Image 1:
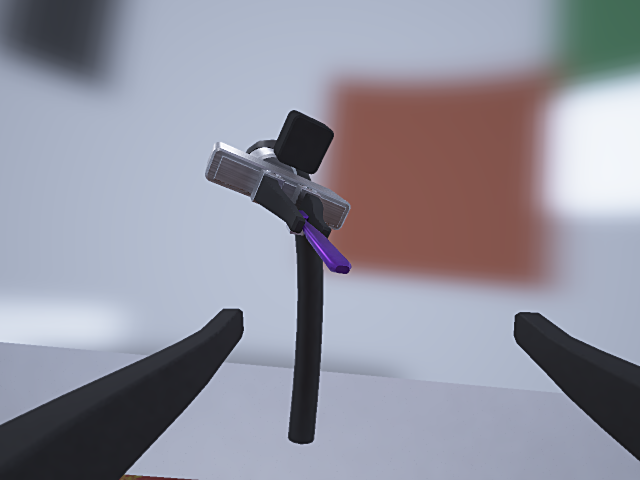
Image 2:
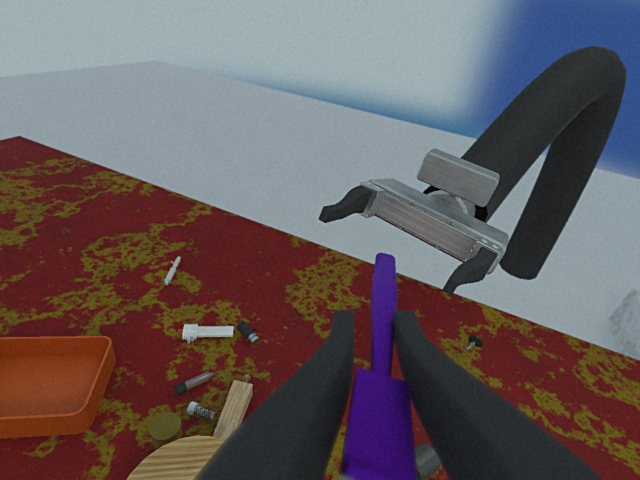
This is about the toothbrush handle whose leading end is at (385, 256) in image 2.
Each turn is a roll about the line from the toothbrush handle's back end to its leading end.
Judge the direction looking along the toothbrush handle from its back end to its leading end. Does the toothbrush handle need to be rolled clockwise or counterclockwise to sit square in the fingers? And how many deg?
Counterclockwise, 13 degrees

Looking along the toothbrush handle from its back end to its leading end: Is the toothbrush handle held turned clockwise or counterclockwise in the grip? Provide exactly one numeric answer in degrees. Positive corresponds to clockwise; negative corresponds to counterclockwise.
13

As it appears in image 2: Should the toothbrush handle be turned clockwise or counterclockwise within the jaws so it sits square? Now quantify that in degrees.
Counterclockwise, 13 degrees

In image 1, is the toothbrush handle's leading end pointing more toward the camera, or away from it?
Toward

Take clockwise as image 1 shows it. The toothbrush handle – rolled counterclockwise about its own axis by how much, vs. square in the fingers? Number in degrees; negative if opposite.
13
